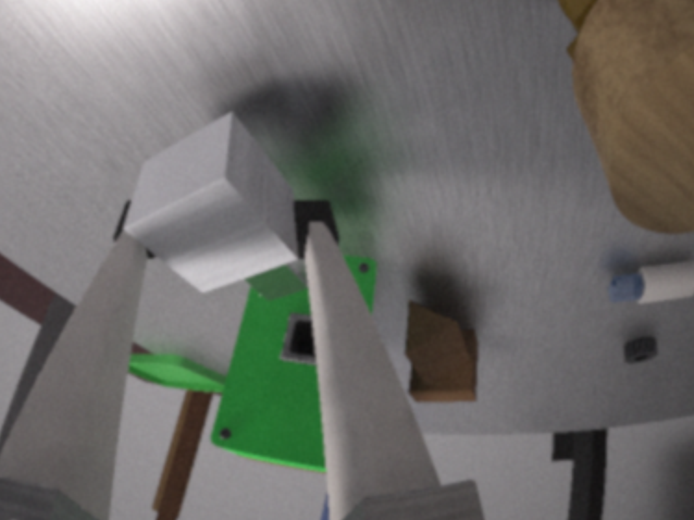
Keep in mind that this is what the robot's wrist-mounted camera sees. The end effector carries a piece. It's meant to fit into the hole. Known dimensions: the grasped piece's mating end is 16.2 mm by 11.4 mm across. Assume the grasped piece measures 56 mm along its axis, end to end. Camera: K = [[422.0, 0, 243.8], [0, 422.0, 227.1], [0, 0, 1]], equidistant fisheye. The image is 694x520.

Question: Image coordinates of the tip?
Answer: (288, 281)

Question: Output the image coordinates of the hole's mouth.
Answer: (316, 339)

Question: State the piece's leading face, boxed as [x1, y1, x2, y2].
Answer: [268, 260, 310, 301]

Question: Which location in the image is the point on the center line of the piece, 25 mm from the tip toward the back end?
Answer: (246, 238)

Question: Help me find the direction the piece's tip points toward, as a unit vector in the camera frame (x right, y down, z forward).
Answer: [0.55, 0.58, 0.60]

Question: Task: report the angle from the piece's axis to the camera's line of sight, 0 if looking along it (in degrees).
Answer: 44

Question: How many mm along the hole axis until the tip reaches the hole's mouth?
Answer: 31 mm

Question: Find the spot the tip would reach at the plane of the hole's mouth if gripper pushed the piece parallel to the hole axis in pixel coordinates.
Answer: (295, 317)

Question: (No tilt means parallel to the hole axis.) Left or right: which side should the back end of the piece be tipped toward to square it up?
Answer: Right

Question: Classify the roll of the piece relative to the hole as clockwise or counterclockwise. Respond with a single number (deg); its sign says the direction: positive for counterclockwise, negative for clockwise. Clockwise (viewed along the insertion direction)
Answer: 15

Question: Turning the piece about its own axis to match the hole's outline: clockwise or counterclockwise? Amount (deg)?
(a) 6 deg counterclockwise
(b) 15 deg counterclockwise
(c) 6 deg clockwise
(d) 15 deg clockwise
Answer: d

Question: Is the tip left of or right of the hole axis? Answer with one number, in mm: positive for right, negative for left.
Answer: -7

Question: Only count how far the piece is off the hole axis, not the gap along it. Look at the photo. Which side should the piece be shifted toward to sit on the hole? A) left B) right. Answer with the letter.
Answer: B

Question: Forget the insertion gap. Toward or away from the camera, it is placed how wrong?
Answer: Too far away from the camera

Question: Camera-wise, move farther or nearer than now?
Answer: Nearer

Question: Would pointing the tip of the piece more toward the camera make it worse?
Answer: Yes

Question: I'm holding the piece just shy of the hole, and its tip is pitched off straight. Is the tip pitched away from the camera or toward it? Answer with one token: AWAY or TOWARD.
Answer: TOWARD
